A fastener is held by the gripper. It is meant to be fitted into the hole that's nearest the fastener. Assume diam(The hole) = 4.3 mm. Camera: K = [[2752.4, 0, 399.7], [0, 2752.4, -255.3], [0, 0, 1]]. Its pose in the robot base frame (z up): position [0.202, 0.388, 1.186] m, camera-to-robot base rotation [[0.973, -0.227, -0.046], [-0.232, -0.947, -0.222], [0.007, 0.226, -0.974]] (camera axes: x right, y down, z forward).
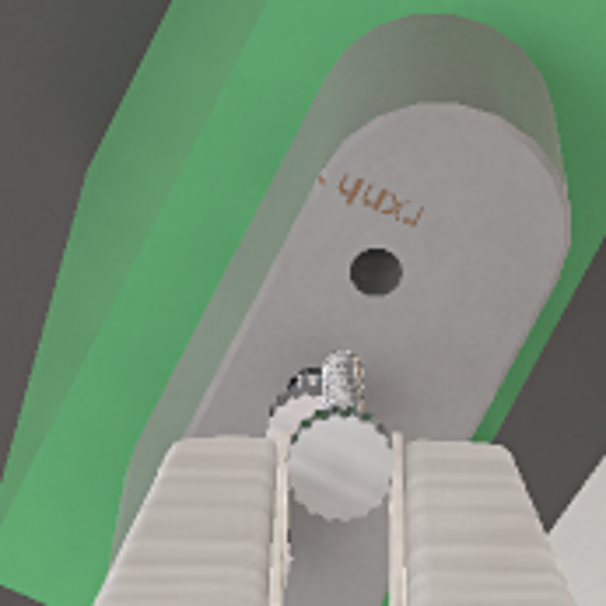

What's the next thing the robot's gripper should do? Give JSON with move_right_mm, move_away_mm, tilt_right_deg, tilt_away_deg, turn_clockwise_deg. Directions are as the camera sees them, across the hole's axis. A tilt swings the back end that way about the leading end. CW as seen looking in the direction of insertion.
{"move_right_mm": 2.4, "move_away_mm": 2.3, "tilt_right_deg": 0, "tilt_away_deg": 8, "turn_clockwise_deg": 0}
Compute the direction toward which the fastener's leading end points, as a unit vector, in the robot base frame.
[-0.04, -0.14, -0.99]
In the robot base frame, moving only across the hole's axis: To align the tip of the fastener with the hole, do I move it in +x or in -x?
+x
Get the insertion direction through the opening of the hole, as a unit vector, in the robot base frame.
[0.00, 0.00, -1.00]
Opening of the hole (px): (376, 272)
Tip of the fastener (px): (342, 370)
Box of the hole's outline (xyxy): [350, 248, 402, 296]
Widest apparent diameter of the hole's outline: 52 px
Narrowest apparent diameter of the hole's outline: 48 px
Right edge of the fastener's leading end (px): (363, 370)
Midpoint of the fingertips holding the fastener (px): (340, 468)
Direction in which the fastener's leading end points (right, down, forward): [-0.01, -0.08, 1.00]
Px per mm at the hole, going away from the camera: 11.5
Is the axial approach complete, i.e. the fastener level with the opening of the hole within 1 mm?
No
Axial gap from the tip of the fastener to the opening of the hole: 22.5 mm
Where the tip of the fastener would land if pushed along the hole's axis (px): (346, 245)
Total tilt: 8°
